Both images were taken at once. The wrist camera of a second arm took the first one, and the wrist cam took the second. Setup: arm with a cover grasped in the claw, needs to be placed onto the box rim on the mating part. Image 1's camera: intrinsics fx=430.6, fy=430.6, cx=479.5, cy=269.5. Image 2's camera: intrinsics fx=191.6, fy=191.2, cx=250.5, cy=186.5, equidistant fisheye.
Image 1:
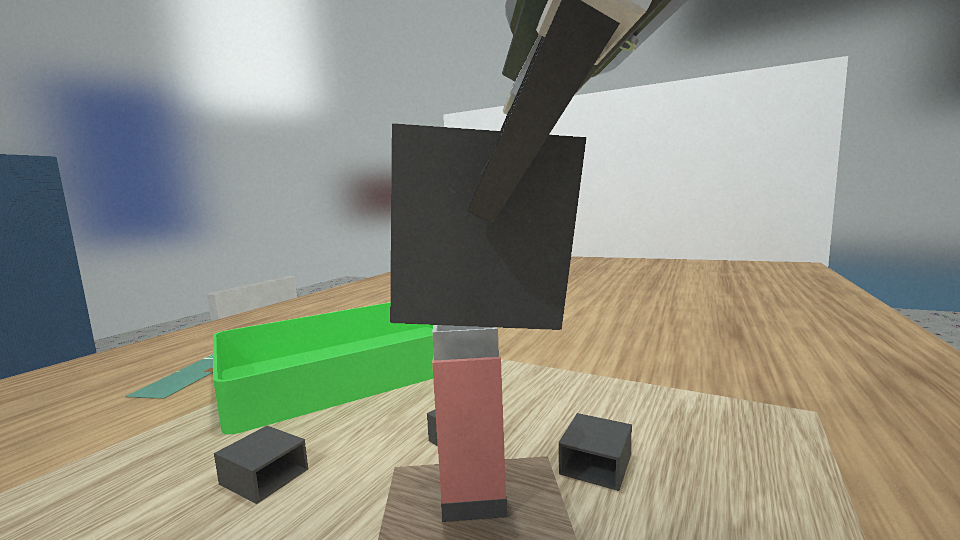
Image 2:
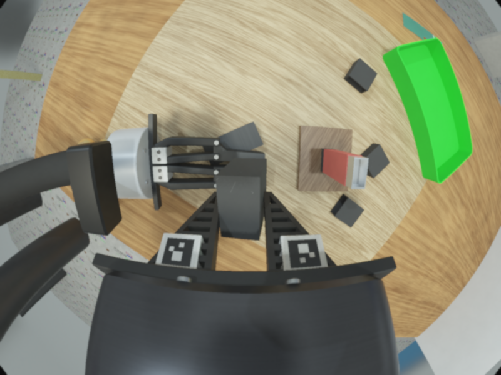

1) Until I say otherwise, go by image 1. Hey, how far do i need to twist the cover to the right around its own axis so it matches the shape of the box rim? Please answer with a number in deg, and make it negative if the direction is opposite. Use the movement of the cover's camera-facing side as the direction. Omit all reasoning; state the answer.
0.0

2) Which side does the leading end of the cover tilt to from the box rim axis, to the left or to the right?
Left

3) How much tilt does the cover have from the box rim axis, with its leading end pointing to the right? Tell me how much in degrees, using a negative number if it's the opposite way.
-6.0

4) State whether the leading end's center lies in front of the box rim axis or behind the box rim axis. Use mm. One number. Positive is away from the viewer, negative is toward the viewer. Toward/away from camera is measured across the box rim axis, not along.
-89

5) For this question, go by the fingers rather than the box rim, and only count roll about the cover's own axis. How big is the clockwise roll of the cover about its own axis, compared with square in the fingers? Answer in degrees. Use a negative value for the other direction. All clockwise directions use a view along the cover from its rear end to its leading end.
-0.7

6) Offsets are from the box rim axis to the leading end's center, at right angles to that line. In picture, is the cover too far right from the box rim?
Yes

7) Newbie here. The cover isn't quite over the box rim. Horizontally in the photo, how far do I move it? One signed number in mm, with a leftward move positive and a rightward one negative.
+3 mm

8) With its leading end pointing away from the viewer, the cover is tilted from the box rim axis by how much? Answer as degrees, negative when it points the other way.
6.7

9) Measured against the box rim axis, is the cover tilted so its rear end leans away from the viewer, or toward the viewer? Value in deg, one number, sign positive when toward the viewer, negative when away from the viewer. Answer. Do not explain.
6.7
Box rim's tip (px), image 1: [464, 325]
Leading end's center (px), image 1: [474, 308]
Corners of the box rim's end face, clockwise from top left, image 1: [434, 322], [494, 318], [497, 328], [432, 332]
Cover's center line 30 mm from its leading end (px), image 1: [485, 156]
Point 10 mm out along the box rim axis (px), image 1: [463, 302]
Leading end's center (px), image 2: [250, 183]
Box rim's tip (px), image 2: [360, 173]
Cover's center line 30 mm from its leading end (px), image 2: [240, 205]
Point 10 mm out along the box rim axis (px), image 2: [366, 176]
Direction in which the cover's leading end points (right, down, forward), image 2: [0.16, -0.36, 0.92]
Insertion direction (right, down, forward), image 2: [0.04, -0.26, 0.96]
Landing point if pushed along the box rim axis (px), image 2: [252, 173]
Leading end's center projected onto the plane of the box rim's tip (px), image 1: [481, 446]

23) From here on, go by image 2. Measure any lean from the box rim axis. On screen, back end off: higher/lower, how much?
Lower, 6.0°

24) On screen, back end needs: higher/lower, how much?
Higher, 6.0°
